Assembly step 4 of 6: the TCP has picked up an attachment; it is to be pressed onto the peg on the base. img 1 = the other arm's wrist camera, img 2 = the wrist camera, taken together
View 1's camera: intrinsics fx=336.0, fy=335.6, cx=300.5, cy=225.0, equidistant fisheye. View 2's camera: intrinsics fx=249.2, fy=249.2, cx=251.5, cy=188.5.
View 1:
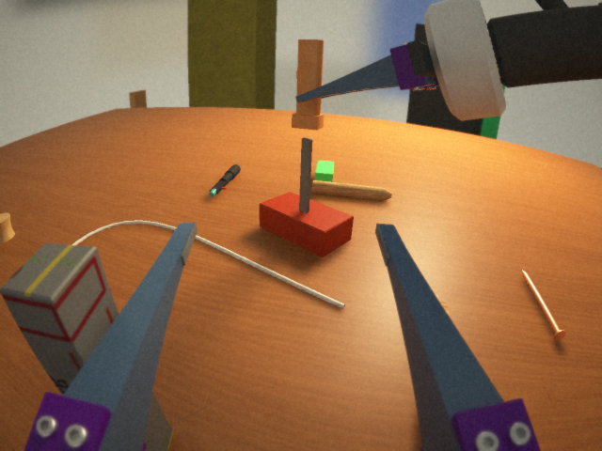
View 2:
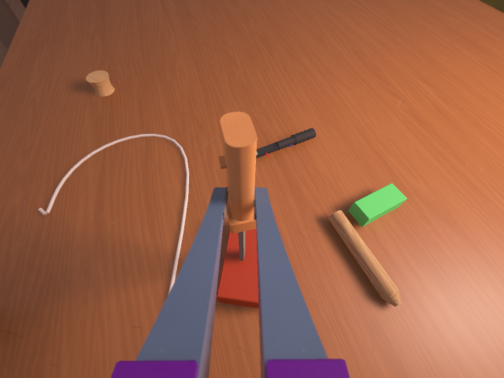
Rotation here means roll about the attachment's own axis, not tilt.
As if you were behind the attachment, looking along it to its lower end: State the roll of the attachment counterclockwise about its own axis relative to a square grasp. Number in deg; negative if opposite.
13.5
